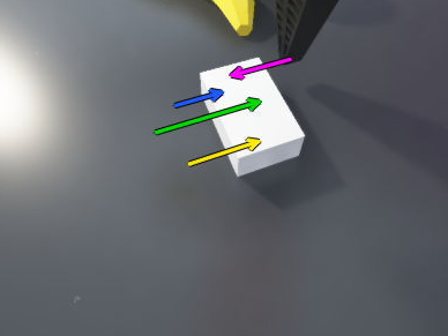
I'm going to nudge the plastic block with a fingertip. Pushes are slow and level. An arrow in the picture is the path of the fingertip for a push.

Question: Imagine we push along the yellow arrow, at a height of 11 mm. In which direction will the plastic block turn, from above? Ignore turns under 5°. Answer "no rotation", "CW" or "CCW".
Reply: CCW
